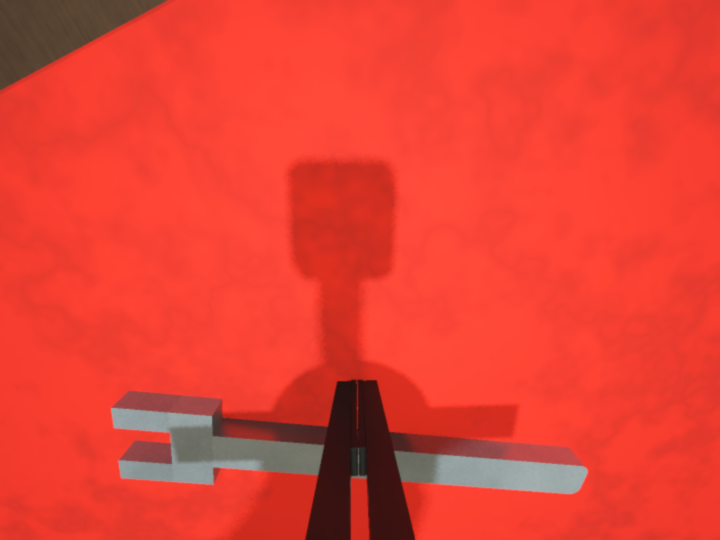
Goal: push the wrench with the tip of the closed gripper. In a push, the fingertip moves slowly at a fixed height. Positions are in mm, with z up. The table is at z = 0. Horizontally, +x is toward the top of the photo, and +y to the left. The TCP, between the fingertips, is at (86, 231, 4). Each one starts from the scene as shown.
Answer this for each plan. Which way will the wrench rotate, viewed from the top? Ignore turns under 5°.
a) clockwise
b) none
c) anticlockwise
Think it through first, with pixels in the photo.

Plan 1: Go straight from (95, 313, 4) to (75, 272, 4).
Center of mass: (339, 451)
Path: (128, 372) to (248, 416)
Looking along the push, its line passes 1 mm left of the center of mass.
That leaves almost no lever to turn it.
Answer: b

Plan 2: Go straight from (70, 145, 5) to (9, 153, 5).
Center of mass: (339, 451)
Path: (574, 421) to (529, 528)
Looking along the push, its line passes 90 mm left of the center of mass.
Pushing on the left turns it clockwise.
Answer: a
